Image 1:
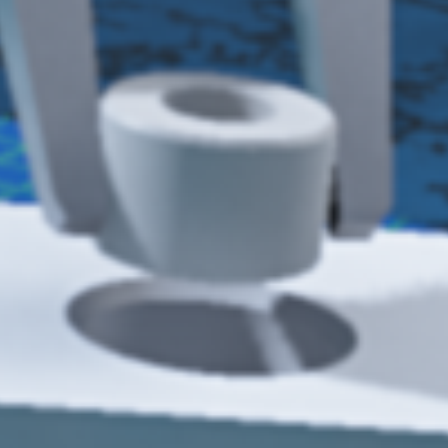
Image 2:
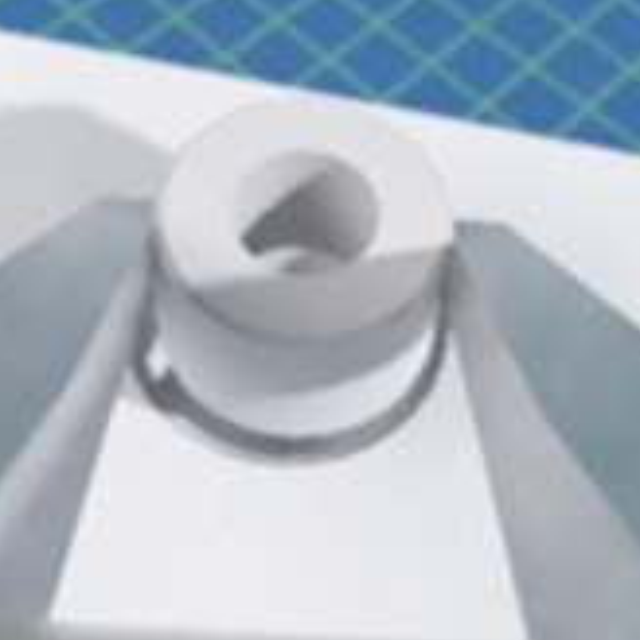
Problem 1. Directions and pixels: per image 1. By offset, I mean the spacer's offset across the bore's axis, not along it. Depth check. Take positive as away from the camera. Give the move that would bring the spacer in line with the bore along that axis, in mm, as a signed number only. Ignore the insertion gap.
-3.3
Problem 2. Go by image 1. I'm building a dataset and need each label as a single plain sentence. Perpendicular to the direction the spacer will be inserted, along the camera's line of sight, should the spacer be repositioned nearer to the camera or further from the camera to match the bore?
It should be repositioned nearer to the camera.
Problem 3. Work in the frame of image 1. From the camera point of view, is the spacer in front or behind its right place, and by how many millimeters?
Behind, 3.3 mm
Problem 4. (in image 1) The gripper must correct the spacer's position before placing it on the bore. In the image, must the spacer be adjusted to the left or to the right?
To the right
